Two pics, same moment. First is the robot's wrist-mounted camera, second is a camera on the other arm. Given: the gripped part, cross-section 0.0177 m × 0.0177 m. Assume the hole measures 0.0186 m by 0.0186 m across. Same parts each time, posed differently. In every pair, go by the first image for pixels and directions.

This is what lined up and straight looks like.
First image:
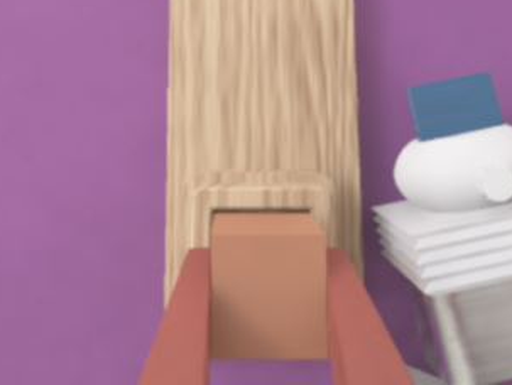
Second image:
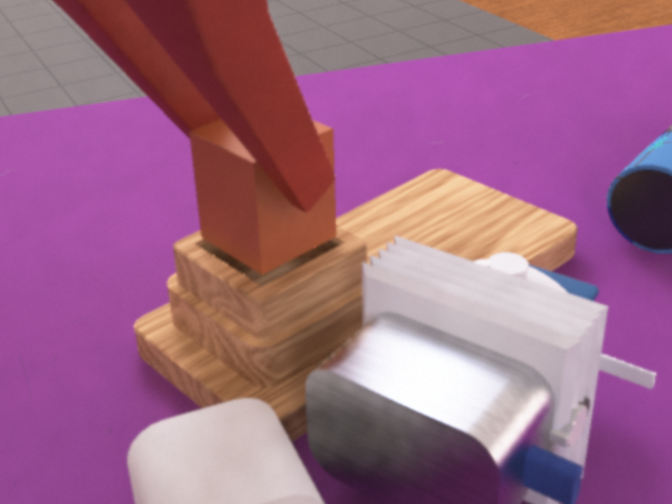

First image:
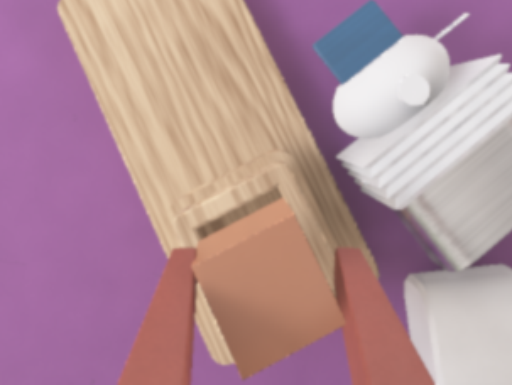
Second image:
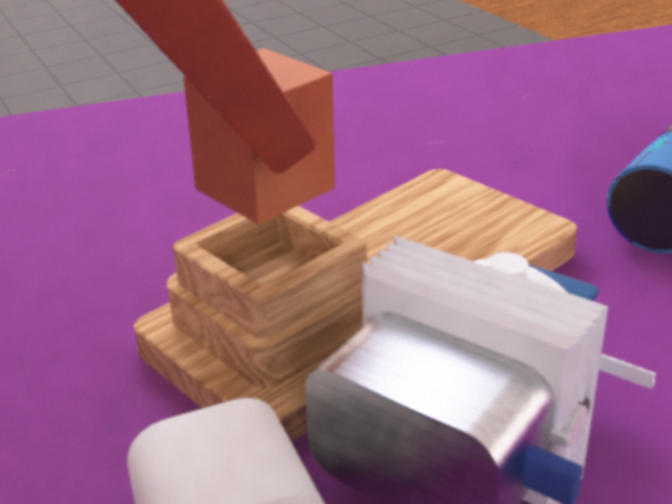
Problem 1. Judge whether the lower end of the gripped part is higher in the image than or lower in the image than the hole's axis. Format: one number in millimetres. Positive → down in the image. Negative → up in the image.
0.1

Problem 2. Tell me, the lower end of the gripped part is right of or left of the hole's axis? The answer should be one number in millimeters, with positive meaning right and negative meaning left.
0.4

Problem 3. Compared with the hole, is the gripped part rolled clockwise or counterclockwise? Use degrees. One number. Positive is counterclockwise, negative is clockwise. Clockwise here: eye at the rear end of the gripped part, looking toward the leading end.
0

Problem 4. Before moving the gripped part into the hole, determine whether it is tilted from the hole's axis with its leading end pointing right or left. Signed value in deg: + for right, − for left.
0

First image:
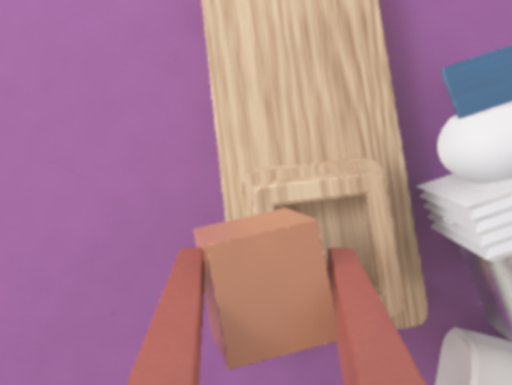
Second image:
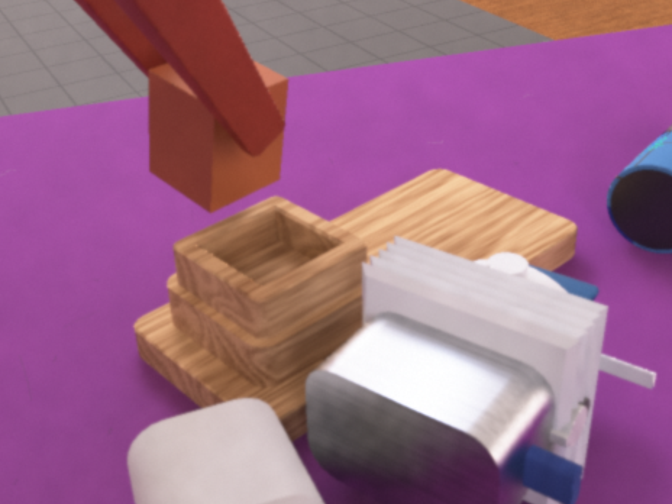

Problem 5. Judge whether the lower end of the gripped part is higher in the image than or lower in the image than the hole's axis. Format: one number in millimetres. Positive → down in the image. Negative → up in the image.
1.6

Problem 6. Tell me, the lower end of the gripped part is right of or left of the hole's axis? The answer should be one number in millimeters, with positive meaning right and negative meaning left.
-15.5

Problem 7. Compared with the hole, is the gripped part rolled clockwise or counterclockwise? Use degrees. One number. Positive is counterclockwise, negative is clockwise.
4

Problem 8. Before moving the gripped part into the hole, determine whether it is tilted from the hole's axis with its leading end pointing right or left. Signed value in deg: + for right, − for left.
-9
